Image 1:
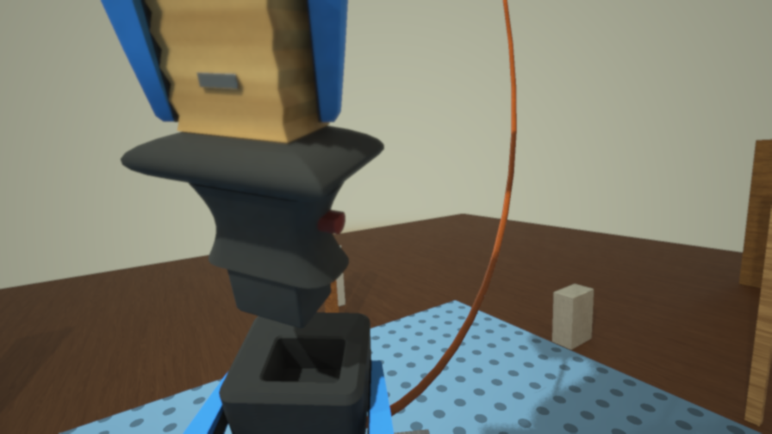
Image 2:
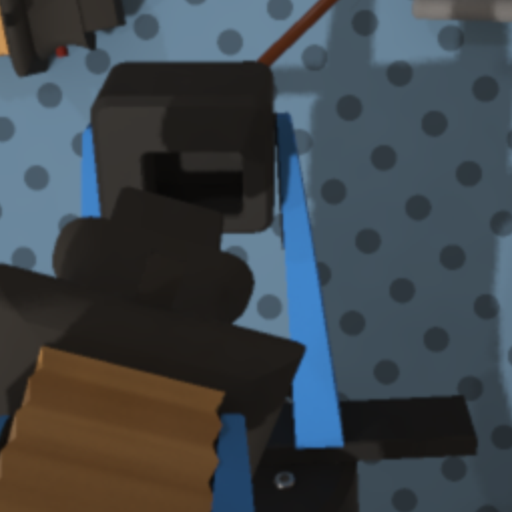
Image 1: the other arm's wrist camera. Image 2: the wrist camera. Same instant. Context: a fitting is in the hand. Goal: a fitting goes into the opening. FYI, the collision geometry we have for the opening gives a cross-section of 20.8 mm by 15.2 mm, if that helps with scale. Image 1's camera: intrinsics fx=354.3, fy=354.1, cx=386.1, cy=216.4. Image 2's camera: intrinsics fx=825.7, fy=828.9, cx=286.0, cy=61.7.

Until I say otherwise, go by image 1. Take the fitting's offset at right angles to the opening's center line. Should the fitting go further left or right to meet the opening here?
right

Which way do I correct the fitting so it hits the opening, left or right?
right

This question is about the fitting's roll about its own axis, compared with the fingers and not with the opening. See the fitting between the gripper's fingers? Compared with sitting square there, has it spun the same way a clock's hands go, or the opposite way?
It has spun the same way as a clock's hands, by 18.7°.

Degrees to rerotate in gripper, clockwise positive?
-18.7°

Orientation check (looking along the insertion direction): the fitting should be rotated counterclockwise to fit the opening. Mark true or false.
True

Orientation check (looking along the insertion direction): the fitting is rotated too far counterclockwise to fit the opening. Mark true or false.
False

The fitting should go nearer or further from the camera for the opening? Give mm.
Nearer, 2.6 mm.

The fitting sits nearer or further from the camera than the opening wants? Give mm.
Further, 2.6 mm.
